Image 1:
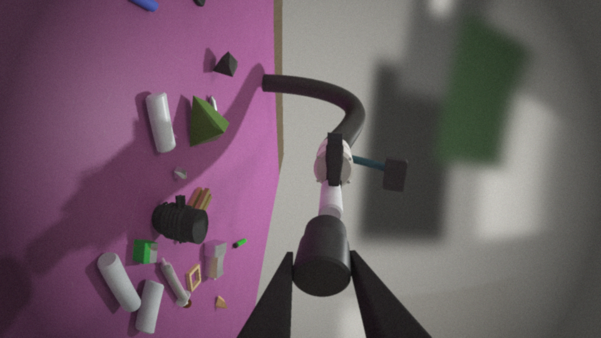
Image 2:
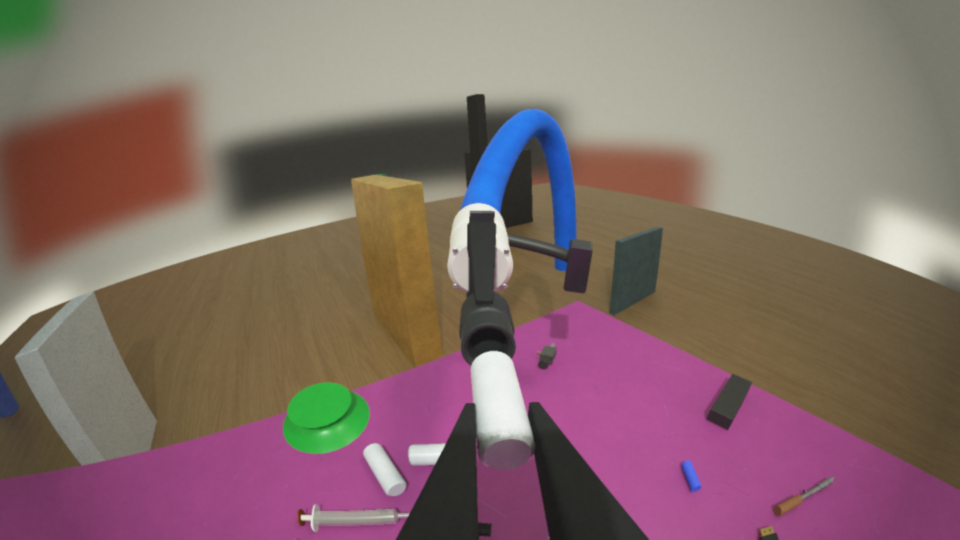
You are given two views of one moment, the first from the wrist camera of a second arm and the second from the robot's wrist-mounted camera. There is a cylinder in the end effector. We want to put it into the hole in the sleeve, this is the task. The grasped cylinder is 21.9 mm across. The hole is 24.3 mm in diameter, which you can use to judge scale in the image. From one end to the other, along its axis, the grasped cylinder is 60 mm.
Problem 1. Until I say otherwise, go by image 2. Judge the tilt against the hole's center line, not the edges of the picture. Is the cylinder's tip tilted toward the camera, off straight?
Yes.
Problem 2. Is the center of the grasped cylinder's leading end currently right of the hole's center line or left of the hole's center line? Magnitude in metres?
right, 0.0010 m
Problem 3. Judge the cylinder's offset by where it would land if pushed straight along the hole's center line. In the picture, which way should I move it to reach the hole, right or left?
left
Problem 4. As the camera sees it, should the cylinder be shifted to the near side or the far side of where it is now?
the far side
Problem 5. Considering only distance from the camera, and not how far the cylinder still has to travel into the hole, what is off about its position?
It is too close to the camera
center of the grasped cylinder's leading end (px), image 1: (330,216)
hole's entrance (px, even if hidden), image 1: (325,232)
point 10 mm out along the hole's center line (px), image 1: (326,225)
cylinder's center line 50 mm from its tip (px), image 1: (330,191)
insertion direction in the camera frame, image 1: [-0.15, 0.29, -0.95]
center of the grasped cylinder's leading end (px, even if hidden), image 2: (492,367)
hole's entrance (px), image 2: (488,348)
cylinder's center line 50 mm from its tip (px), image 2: (504,436)
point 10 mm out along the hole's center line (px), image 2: (489,357)
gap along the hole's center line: 0.0253 m
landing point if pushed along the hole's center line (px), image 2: (489,343)
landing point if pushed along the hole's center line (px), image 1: (329,231)
